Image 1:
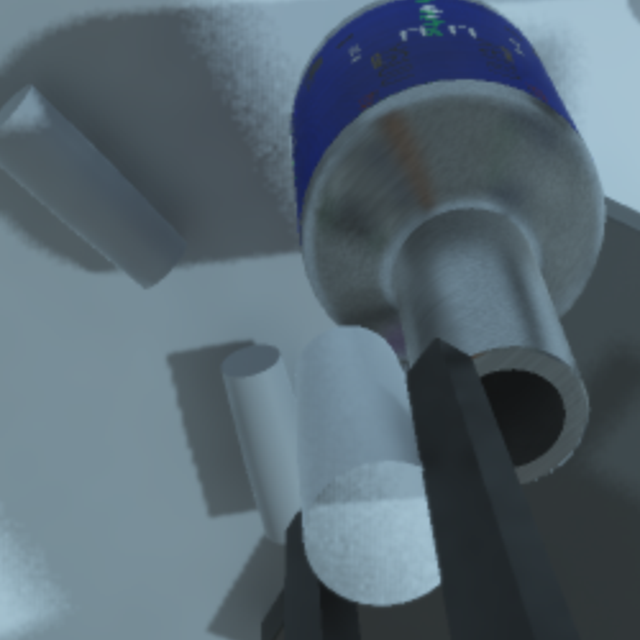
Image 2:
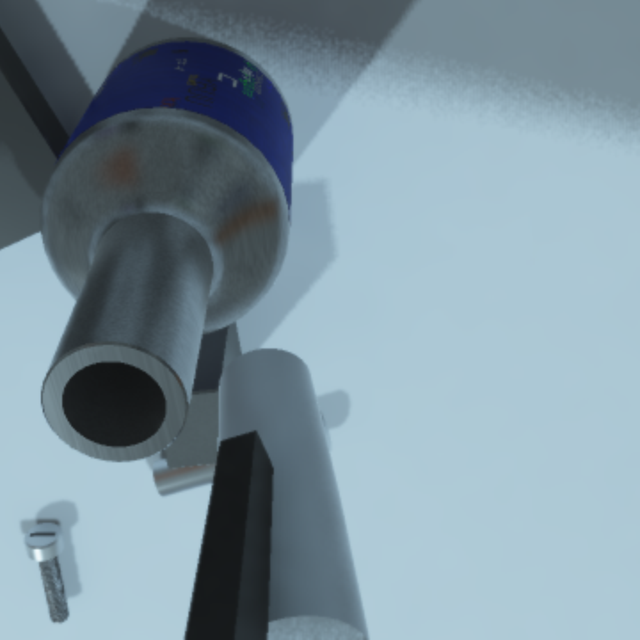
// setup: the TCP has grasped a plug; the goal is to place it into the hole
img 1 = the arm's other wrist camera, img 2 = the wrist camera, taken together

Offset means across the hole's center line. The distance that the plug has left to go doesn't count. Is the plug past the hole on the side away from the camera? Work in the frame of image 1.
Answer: No
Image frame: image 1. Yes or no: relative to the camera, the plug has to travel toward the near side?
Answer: No
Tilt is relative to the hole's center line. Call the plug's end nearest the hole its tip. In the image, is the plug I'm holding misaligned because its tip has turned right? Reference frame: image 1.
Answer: No
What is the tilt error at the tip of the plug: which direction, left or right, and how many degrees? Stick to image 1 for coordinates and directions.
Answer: Left, 3°
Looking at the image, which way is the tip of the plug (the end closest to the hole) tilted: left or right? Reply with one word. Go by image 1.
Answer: left
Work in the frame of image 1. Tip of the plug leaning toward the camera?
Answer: No
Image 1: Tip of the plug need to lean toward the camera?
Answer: Yes
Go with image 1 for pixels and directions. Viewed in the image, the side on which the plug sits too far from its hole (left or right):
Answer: Left
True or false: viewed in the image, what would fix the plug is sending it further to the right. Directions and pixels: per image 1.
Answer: True
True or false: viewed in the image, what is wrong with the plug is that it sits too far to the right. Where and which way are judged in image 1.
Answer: False
